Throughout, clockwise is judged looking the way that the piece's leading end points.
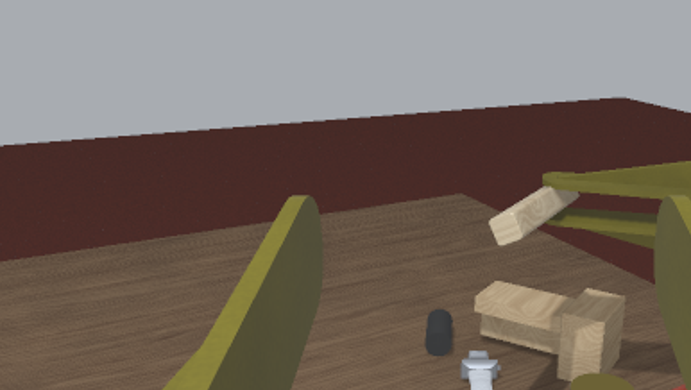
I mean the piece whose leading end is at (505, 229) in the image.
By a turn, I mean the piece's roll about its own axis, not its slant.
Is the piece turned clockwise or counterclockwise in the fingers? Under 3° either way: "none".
clockwise
